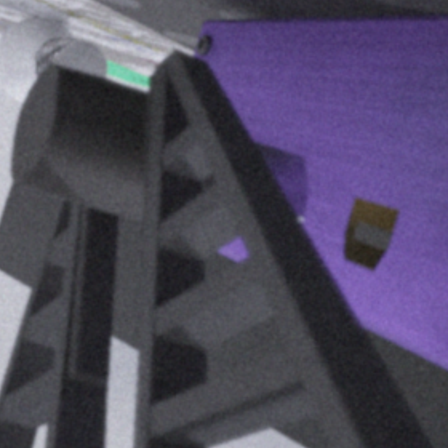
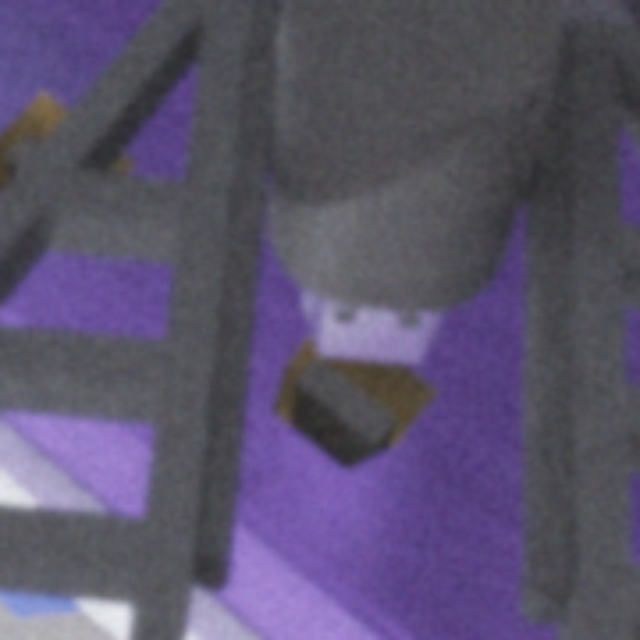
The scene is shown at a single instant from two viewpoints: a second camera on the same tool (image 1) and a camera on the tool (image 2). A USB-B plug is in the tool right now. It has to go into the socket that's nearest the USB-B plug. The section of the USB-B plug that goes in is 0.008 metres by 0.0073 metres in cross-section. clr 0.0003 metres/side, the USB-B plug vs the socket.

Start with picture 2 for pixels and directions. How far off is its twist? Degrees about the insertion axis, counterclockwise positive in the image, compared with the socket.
+34

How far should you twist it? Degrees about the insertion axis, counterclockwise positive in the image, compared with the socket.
-34

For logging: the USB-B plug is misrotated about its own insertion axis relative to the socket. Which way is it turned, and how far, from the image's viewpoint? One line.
counterclockwise 34 degrees

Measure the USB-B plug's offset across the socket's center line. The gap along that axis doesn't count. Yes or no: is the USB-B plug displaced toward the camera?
No

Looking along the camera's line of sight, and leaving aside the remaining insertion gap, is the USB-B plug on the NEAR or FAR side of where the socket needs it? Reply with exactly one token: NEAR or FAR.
FAR

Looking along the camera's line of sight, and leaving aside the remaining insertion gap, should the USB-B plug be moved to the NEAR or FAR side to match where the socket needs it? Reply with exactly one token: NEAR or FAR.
NEAR
